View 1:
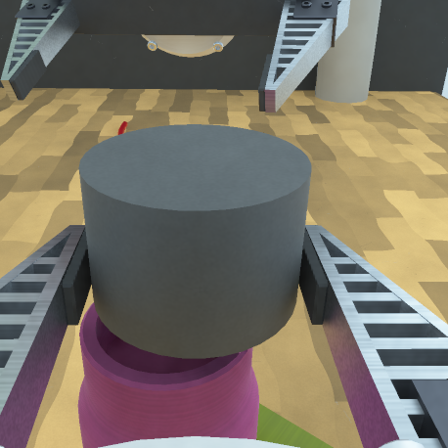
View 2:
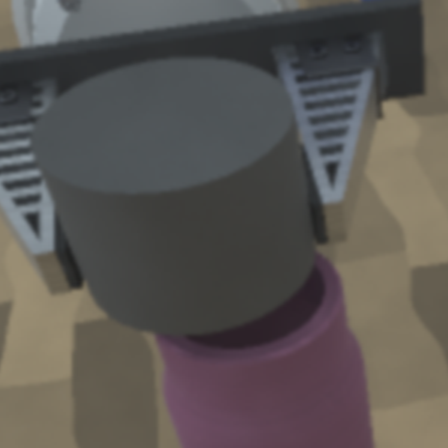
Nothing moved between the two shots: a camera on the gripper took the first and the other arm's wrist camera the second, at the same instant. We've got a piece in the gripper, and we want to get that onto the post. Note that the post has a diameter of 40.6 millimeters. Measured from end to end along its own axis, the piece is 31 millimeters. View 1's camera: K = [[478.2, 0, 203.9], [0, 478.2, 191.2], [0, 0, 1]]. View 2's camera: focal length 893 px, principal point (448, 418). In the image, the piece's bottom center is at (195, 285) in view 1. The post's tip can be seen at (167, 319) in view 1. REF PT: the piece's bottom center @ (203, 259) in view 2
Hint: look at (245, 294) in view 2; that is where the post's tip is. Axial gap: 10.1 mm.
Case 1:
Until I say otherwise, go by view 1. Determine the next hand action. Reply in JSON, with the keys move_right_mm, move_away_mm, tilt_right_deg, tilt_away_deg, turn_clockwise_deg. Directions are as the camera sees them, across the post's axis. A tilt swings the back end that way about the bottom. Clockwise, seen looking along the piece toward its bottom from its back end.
{"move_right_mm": -6.5, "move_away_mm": 0.8, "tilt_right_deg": 0, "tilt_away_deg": 0, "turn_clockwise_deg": 0}
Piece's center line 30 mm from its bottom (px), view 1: (195, 161)
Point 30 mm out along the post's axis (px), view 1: (164, 205)
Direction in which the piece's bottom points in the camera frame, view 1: [-0.01, 0.90, 0.43]
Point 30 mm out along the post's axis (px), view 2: (215, 168)
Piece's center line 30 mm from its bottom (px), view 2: (165, 122)
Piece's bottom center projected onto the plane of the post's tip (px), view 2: (214, 298)
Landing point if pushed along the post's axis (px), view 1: (195, 320)
